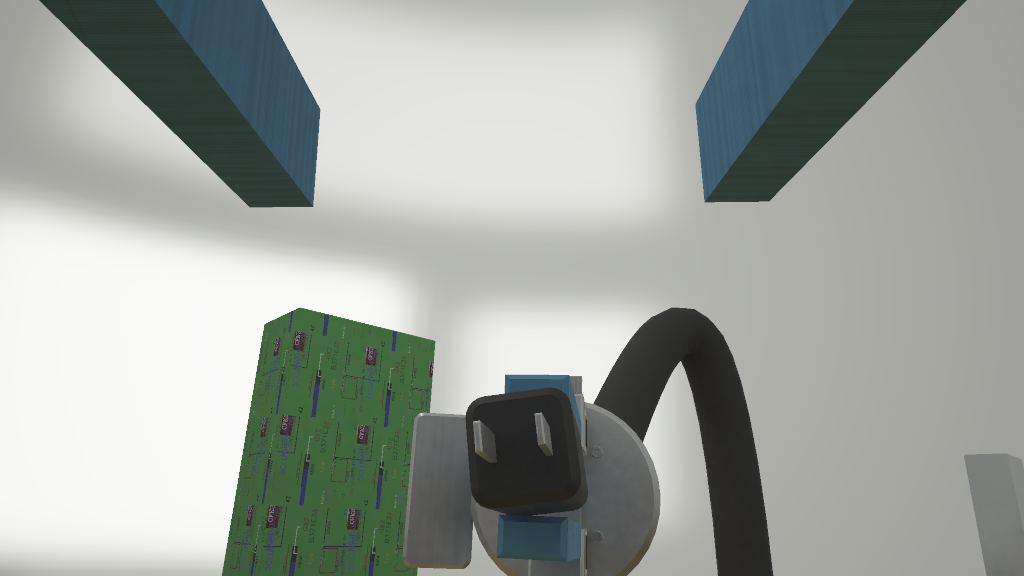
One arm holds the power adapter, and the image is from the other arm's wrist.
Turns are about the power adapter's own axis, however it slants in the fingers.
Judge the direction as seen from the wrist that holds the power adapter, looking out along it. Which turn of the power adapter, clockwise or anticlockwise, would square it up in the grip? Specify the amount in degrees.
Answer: 8° anticlockwise
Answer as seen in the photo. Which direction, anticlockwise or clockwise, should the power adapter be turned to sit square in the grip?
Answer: clockwise
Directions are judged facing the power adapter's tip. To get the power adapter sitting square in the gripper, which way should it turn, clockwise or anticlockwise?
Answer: clockwise
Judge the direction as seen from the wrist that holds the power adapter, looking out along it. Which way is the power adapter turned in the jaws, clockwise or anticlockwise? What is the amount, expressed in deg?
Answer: 8° clockwise
